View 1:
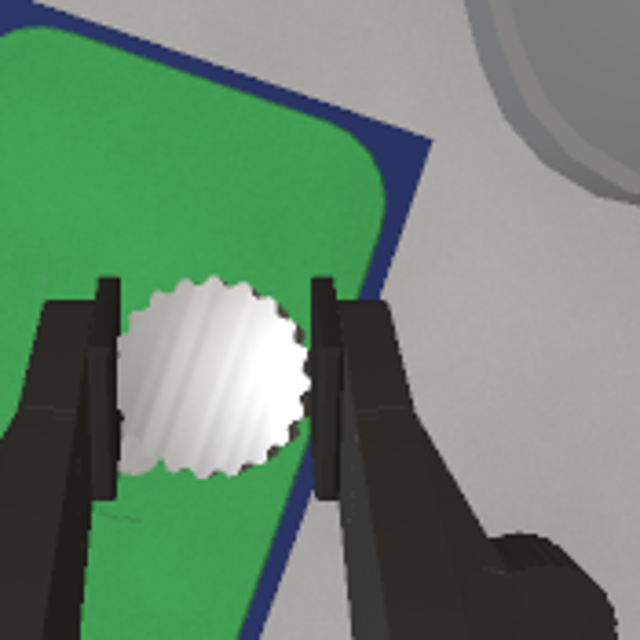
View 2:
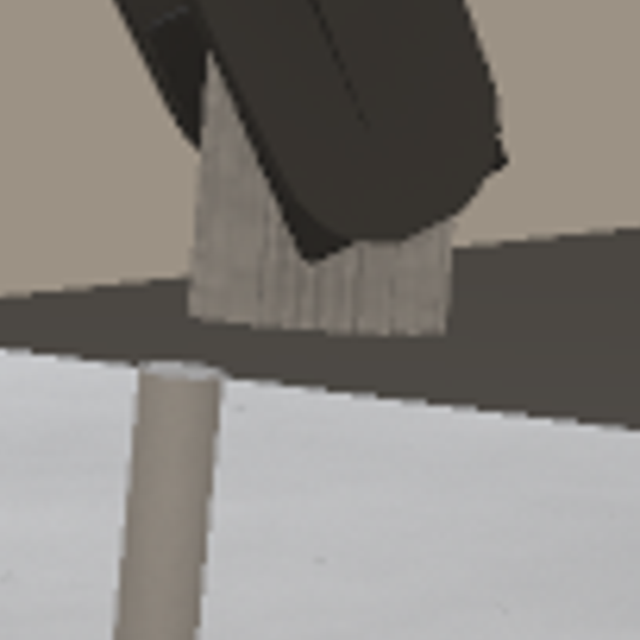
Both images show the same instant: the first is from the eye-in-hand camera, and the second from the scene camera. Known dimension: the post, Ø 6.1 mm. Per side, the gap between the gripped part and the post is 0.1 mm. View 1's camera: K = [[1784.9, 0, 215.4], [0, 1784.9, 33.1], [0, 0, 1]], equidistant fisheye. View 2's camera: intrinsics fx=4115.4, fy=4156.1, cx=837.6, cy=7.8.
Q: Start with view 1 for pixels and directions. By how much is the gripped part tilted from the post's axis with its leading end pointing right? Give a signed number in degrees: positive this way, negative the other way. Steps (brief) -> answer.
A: Leading end at (227, 379)
10 mm back along its center line: (218, 378)
If it were straight, that would be at (228, 379)
The difference has a component of 9.9 px left
At about 10.54 px/mm, that's 9.9 / 10.54 = 0.9 mm
Its tail end leans asin(0.9 / 10) = 5° that way, so its leading end points right
Answer: 5

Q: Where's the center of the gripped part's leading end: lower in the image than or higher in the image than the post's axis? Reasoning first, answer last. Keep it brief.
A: Leading end at (227, 379), post at (133, 445)
Gap along the axis ≈ 5.6 mm
Pushed straight on, it lands at (227, 380)
Its miss has a component of 65.7 px toward the top of the picture
Scale that way ≈ 9.59 px/mm
Offset = 65.7 / 9.59 = 6.9 mm
Answer: higher

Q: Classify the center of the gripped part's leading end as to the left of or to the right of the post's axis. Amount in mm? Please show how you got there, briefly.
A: Leading end at (227, 379), post at (133, 445)
Gap along the axis ≈ 5.6 mm
Pushed straight on, it lands at (227, 380)
Its miss has a component of 94.0 px right
Scale that way ≈ 9.66 px/mm
Offset = 94.0 / 9.66 = 9.7 mm
Answer: 9.7 mm right
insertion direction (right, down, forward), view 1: [0.00, 0.20, 0.98]
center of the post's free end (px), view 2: (181, 370)
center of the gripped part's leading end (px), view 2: (317, 321)
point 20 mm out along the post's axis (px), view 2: (207, 94)
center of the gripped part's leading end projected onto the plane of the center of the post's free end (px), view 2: (309, 400)
